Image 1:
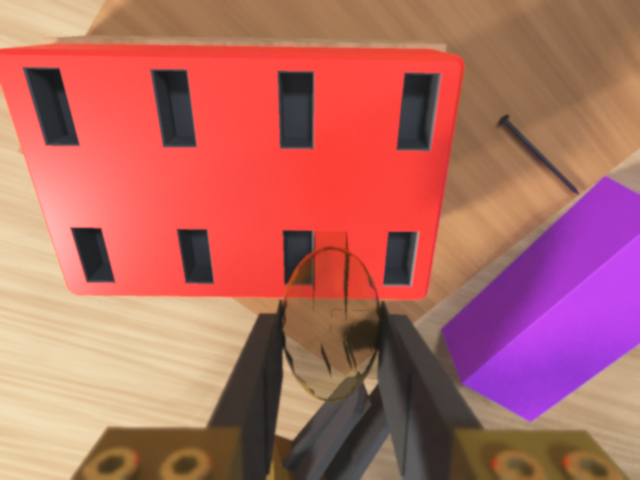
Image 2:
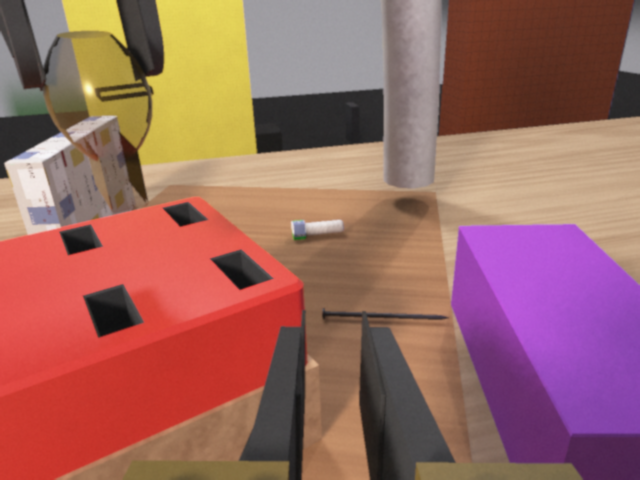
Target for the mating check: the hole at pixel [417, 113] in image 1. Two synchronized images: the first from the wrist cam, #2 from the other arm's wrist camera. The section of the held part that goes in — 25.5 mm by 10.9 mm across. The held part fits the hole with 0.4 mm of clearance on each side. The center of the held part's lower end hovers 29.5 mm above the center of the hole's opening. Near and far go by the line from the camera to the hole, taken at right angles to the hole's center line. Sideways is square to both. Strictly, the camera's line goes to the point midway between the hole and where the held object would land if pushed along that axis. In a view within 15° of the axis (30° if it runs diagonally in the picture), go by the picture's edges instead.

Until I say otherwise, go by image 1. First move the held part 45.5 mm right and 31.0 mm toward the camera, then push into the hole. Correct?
Not yet. Tilt the held part's back end 2.2° toward the camera, pivoting on its tip. Then make that move, and push it straight in.
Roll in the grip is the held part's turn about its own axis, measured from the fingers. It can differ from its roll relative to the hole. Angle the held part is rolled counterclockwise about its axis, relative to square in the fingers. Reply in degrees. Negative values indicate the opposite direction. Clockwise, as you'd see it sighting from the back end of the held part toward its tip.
0.0
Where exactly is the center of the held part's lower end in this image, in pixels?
(329, 261)
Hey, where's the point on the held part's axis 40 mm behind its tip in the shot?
(331, 344)
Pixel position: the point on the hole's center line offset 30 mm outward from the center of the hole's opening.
(438, 133)
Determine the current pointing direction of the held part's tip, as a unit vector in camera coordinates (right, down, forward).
[0.01, -0.51, 0.86]
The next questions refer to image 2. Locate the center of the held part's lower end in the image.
(121, 196)
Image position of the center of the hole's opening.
(184, 213)
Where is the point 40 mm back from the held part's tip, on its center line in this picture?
(92, 68)
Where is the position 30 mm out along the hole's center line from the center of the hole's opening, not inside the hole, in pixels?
(173, 148)
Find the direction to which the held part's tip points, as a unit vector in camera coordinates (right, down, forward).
[0.02, 0.88, 0.48]
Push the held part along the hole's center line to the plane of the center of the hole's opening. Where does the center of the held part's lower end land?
(139, 275)
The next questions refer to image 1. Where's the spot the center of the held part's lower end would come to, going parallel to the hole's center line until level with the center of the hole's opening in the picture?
(328, 224)
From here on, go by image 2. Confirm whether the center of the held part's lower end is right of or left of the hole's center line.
left
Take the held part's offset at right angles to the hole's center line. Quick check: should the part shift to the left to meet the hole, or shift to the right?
It should shift to the right.
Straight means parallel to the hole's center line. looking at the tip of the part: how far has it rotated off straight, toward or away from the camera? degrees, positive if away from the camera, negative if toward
+2.6°
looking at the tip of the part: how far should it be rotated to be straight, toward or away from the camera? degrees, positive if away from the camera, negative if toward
-2.6°
